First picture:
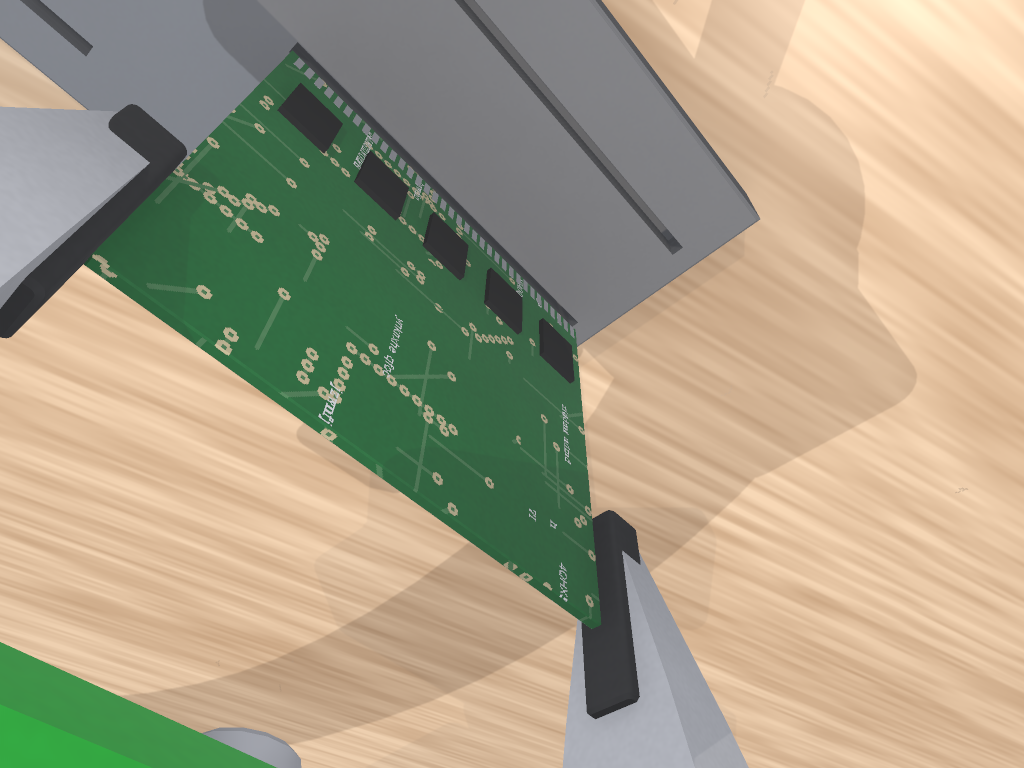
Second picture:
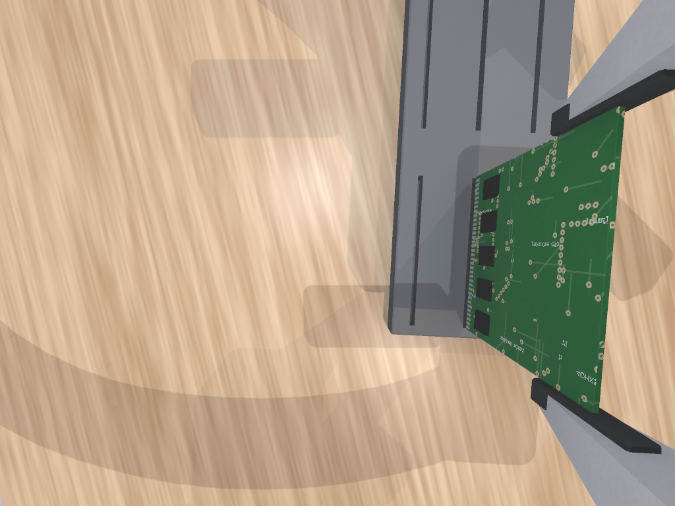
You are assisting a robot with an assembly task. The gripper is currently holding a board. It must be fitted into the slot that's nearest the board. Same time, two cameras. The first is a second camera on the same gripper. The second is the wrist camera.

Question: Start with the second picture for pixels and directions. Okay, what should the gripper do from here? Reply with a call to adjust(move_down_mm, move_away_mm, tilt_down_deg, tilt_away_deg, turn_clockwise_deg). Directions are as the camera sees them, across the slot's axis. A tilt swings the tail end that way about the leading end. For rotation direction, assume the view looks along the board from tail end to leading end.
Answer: adjust(0.1, 0.1, 0, 0, 0)
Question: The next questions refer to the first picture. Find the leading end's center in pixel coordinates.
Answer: (447, 208)
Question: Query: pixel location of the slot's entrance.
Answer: (449, 202)
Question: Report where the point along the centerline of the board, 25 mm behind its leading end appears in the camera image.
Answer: (433, 277)
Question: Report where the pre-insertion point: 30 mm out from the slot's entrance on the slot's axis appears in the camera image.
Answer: (432, 284)
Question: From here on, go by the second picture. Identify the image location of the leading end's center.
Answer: (472, 253)
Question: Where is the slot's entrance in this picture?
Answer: (470, 253)
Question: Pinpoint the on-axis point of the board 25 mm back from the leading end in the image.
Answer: (502, 255)
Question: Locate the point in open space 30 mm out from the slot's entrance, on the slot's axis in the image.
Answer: (505, 256)
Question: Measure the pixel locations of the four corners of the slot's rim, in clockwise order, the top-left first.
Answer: (472, 179), (477, 179), (467, 326), (462, 326)
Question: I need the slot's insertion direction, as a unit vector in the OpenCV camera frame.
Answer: [0.02, -0.04, 1.00]
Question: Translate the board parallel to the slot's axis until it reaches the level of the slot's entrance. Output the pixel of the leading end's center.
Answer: (469, 253)
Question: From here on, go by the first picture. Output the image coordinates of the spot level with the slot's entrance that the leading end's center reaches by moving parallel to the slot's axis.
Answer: (449, 202)
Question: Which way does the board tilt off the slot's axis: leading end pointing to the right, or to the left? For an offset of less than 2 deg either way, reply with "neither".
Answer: neither
